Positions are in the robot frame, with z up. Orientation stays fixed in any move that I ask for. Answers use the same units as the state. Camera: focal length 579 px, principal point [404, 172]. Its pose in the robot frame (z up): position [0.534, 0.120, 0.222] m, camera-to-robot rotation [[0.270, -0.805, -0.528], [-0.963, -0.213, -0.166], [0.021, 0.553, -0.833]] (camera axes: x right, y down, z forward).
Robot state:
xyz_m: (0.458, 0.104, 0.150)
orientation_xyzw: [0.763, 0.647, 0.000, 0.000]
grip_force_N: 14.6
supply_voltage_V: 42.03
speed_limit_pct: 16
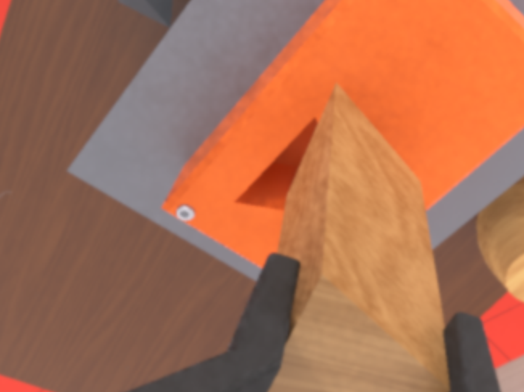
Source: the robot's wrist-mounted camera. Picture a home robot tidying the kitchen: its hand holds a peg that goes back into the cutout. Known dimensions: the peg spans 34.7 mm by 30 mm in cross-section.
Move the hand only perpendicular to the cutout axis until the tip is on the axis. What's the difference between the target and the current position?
(-0.018, 0.009, 0.000)
